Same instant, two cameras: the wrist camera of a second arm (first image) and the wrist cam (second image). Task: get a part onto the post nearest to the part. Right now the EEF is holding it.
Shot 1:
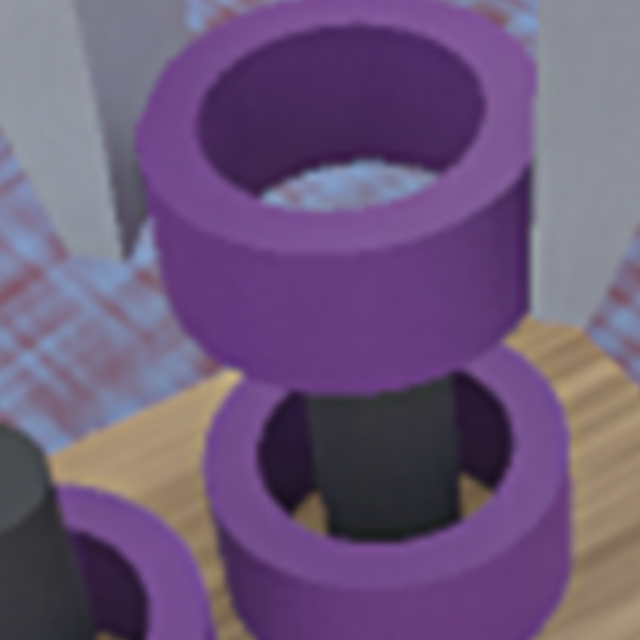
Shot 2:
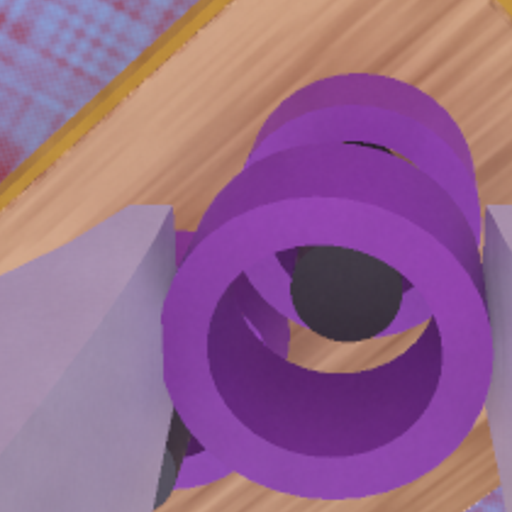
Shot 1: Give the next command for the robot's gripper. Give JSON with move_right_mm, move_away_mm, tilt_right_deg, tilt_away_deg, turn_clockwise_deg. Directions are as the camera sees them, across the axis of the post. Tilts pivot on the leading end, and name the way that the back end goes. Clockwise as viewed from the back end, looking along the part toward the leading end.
{"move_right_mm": 0.3, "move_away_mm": -2.2, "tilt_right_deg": 0, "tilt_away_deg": 0, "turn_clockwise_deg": 0}
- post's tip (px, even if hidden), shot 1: (366, 294)
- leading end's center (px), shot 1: (357, 254)
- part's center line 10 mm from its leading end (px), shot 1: (344, 144)
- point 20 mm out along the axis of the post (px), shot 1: (340, 65)
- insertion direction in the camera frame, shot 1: [0.05, 0.76, 0.65]
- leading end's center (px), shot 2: (335, 280)
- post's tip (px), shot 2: (346, 291)
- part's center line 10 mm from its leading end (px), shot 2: (326, 336)
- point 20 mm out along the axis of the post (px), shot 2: (329, 414)
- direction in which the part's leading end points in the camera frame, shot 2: [0.08, -0.24, 0.97]
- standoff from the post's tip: 1.8 mm
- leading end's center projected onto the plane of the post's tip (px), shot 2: (336, 271)
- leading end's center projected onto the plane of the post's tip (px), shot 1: (359, 274)
